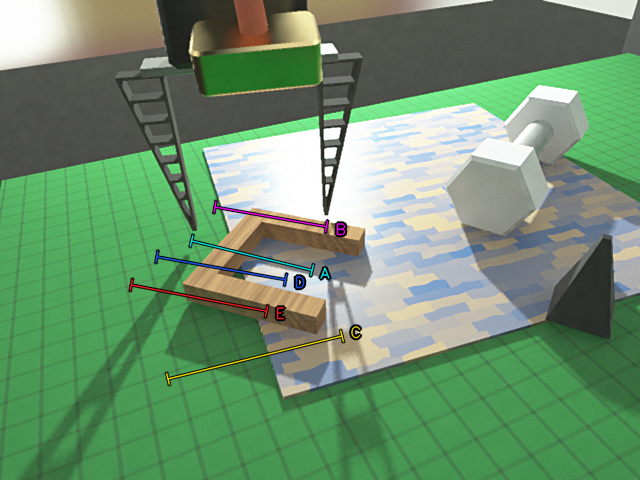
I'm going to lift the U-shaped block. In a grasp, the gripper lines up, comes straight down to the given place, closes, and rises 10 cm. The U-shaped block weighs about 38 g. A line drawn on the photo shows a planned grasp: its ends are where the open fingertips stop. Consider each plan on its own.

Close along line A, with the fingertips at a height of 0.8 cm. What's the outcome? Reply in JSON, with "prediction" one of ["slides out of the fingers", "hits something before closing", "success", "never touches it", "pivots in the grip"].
{"prediction": "success"}

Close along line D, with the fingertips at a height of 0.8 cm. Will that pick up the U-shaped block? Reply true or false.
true
